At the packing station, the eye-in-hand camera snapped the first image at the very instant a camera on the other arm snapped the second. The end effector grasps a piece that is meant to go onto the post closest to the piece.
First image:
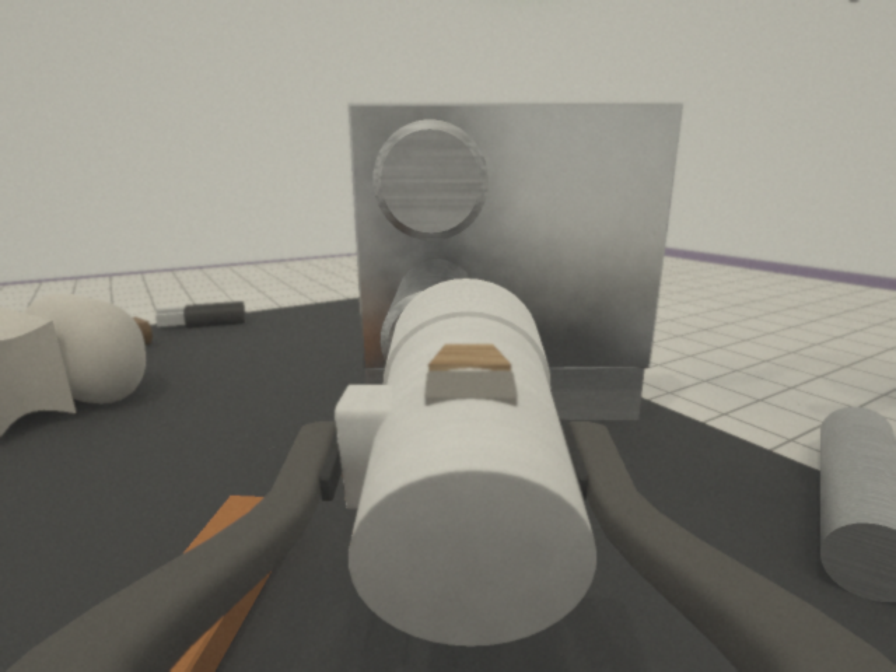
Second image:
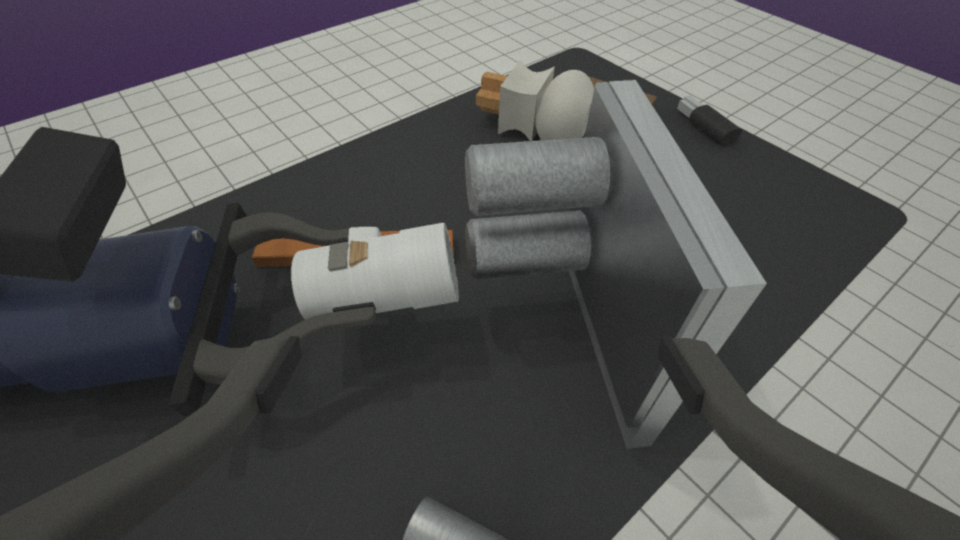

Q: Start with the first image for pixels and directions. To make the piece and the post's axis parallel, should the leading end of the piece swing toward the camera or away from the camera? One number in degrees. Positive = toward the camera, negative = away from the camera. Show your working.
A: Leading end at (465, 347)
50 mm back along its center line: (470, 508)
If it were straight, that would be at (476, 463)
The difference has a component of 46.3 px away from the camera
At about 6.29 px/mm, that's 46.3 / 6.29 = 7.4 mm
Its tail end leans asin(7.4 / 50) = 9° that way, so its leading end points toward the camera
So: -9
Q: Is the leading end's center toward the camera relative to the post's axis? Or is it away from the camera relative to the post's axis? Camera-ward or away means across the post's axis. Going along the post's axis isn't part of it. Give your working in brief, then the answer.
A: The first image: leading end at (465, 347), post at (432, 344)
The second image: leading end at (451, 261), post at (468, 249)
Let g be the gap along the axis, d the offset away from the first image's camera, and s the offset to the right in the first image
s ≈ 7.6 mm
In the first image it looks 0.0 mm out along the axis: 0.31 g + 0.95 d - 0.09 s = 0.0
In the second image it looks 7.3 mm out along the axis: 1.0 g + 0.06 d - 0.05 s = 7.3
Solving: g = 7.8 mm, d = -1.8 mm
So: Toward
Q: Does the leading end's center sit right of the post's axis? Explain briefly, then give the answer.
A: Leading end at (465, 347), post at (432, 344)
Gap along the axis ≈ 7.8 mm
Pushed straight on, it lands at (464, 336)
Its miss has a component of 31.7 px right
Scale that way ≈ 4.19 px/mm
Offset = 31.7 / 4.19 = 7.6 mm
So: Yes
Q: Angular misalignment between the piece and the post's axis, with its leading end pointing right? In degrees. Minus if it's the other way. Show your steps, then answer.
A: Leading end at (465, 347)
50 mm back along its center line: (470, 508)
If it were straight, that would be at (476, 463)
The difference has a component of 5.7 px left
At about 7.27 px/mm, that's 5.7 / 7.27 = 0.8 mm
Its tail end leans asin(0.8 / 50) = 1° that way, so its leading end points right
So: 1
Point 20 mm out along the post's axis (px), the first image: (430, 374)
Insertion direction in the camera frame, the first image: [-0.01, -0.32, 0.95]
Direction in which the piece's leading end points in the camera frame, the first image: [0.01, -0.46, 0.89]
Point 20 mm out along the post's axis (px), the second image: (420, 254)
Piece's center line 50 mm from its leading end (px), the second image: (331, 283)
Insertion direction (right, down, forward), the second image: [0.99, -0.09, 0.10]
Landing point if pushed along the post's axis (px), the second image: (470, 260)
